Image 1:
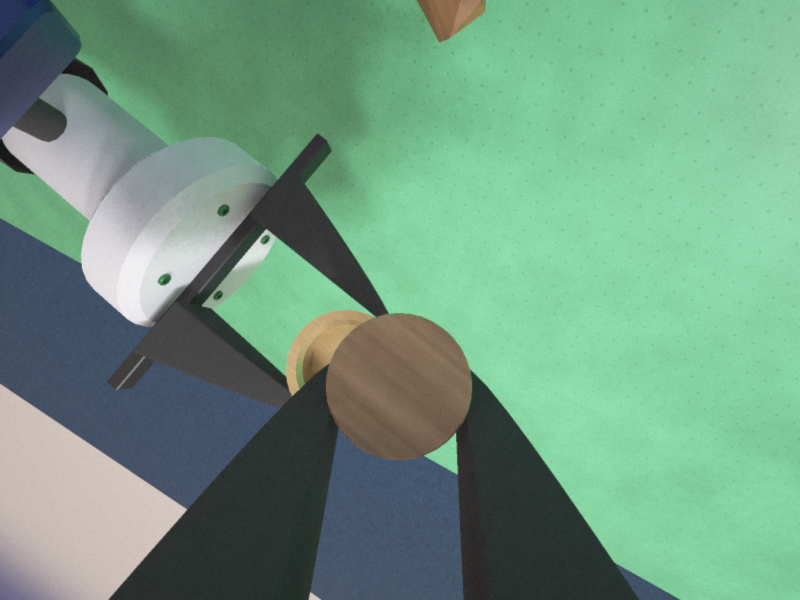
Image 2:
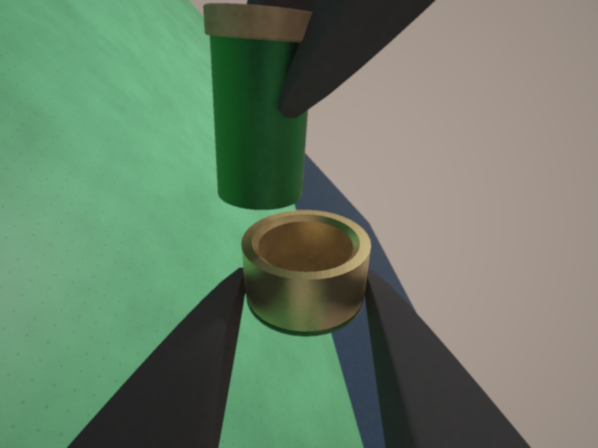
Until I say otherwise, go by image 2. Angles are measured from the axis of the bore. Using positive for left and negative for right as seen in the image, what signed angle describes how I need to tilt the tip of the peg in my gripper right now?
-3°
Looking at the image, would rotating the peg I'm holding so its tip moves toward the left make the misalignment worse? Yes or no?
Yes
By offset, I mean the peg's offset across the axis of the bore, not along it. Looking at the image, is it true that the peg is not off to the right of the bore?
Yes
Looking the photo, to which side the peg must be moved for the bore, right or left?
Right
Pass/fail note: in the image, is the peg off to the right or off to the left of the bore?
Off to the left
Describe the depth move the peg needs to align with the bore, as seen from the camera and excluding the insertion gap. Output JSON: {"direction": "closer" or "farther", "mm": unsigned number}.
{"direction": "closer", "mm": 15.1}
